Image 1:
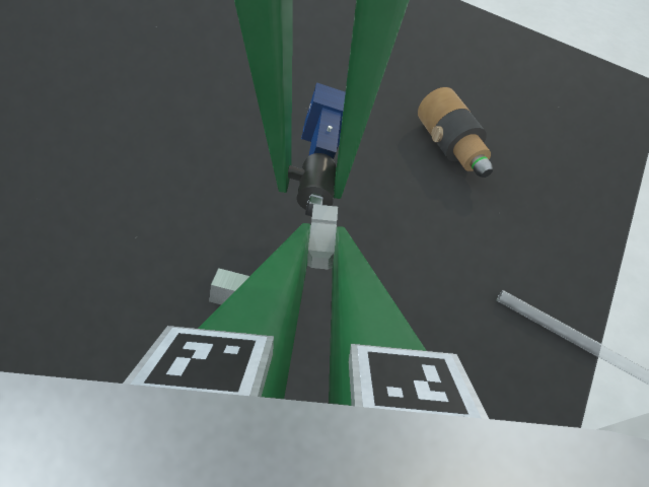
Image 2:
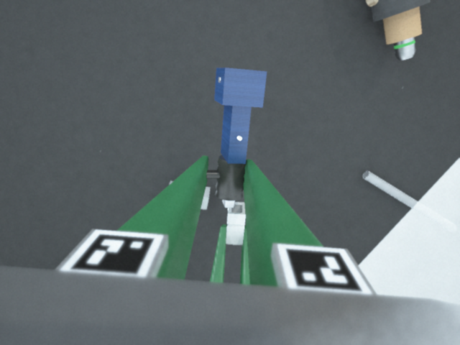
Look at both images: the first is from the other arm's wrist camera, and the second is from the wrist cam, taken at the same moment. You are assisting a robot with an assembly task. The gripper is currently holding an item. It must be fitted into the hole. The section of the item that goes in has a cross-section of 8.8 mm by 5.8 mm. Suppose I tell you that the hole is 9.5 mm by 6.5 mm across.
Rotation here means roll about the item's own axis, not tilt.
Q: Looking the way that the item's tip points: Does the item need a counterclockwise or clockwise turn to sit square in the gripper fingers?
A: clockwise
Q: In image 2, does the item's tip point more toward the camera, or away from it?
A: away
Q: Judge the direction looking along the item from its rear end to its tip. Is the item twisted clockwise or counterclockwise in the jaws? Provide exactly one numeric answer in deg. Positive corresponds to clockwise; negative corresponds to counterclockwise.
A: -13
